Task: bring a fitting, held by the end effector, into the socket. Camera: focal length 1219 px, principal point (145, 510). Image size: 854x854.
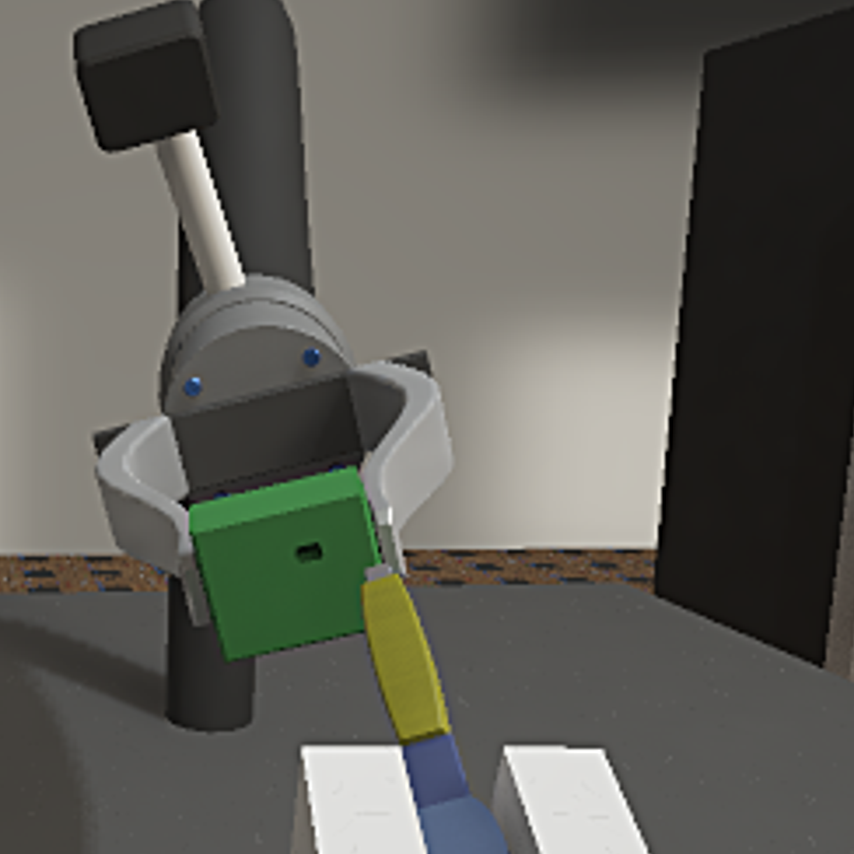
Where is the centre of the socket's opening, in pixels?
(308, 553)
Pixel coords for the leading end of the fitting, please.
(377, 571)
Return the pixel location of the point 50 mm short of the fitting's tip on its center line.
(444, 814)
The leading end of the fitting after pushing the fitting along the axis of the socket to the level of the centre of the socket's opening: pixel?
(361, 531)
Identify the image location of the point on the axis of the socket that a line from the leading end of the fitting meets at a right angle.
(318, 594)
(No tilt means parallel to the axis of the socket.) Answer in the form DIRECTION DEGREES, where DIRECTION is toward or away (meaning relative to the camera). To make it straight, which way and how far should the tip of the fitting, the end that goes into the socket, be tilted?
away 17.4
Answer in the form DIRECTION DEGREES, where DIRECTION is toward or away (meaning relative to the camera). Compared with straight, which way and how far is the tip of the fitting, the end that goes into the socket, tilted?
toward 17.4
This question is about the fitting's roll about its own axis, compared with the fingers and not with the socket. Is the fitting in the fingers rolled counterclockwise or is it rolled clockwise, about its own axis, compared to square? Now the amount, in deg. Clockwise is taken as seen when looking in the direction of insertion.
Hard to tell from this view: somewhere between 9.0° clockwise and 28.0° counterclockwise. A closer look or another angle would help.
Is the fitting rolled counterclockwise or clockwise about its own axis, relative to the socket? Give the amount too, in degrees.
Can't tell exactly from this view: probably between 4.0° clockwise and 33.0° counterclockwise. A closer look or another angle would help.
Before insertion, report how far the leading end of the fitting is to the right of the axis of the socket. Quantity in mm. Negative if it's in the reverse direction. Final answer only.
+9.7
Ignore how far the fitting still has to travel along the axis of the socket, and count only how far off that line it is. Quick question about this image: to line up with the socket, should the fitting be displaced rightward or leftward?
It should be displaced leftward.
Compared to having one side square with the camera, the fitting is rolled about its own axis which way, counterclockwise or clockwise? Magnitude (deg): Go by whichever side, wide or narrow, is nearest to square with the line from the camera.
Hard to tell from this view: somewhere between 3.0° clockwise and 34.0° counterclockwise. A closer look or another angle would help.
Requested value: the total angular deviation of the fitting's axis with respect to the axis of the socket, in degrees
17.6°
